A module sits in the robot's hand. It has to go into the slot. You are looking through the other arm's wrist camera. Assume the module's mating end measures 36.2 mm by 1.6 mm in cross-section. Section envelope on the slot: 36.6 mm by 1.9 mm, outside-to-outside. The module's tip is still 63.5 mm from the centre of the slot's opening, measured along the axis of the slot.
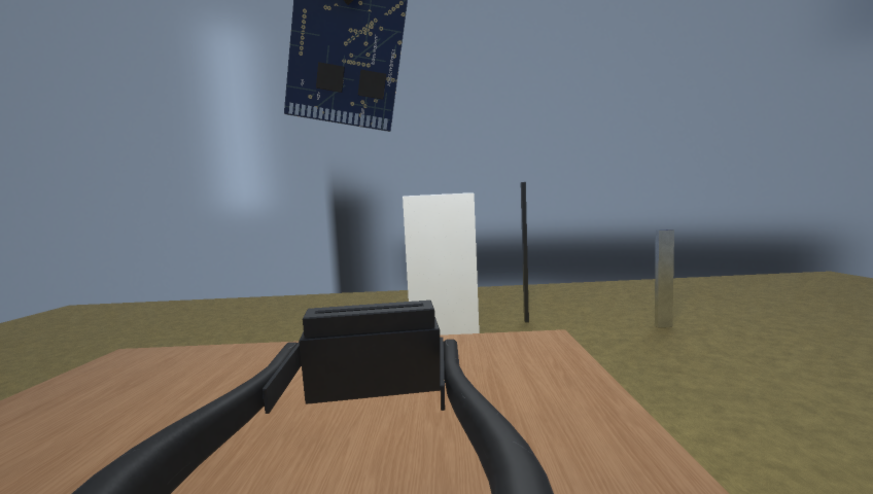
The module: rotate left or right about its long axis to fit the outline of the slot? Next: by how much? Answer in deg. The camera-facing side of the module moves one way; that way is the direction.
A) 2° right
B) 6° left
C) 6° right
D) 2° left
C
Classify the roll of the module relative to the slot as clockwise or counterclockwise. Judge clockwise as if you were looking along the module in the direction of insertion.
clockwise
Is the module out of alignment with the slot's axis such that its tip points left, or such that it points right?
left
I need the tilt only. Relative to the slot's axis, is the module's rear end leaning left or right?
right
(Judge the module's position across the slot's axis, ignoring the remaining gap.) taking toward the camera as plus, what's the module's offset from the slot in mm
-12.4 mm
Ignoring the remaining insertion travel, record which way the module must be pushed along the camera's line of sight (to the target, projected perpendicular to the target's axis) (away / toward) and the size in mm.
Toward, 12.4 mm
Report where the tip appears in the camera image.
[338, 123]
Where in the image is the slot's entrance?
[370, 308]
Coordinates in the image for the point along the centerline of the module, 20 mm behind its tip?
[344, 61]
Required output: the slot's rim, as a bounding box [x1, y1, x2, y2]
[316, 303, 422, 313]
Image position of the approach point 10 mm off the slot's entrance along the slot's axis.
[368, 280]
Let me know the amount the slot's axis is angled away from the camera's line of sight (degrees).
70
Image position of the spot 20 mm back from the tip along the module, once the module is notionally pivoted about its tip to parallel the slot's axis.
[333, 60]
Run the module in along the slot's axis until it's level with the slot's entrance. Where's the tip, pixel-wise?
[350, 298]
